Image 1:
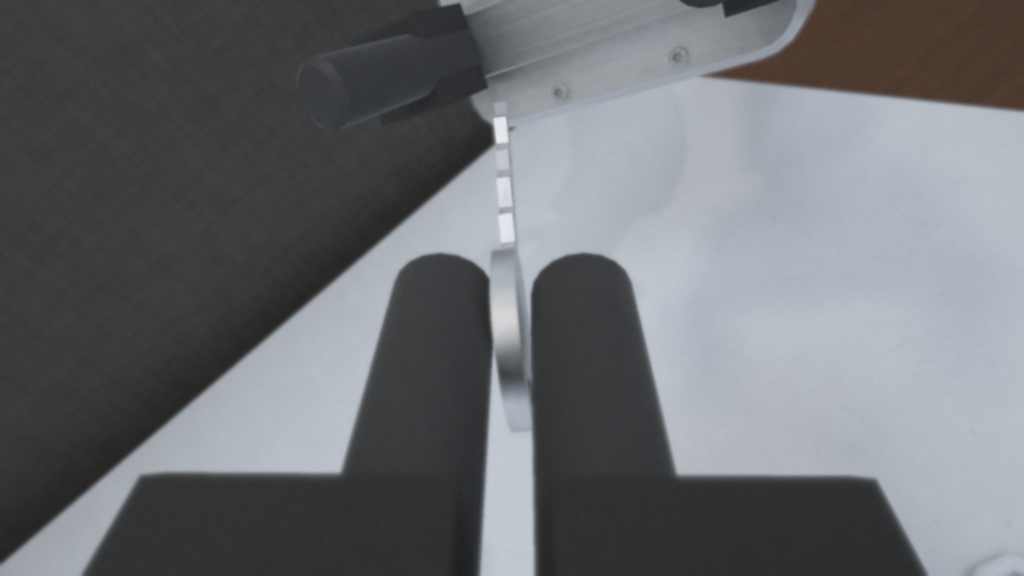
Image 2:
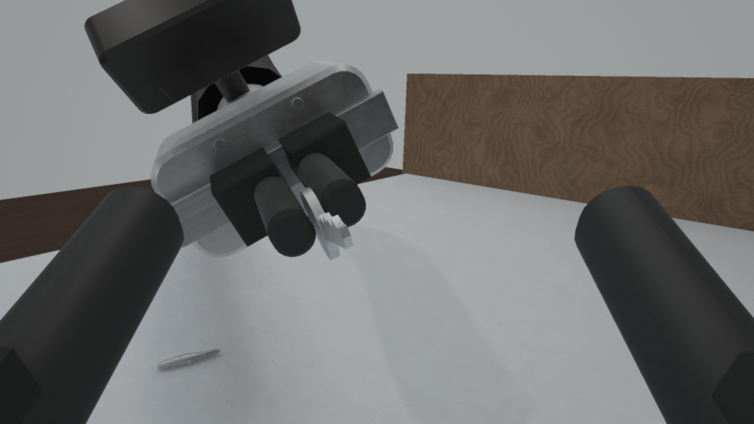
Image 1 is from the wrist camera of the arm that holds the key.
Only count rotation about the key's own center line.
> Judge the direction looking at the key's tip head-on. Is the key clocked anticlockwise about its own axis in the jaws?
no
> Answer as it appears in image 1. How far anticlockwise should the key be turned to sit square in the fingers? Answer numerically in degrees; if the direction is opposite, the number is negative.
-6
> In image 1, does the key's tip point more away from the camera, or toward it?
away
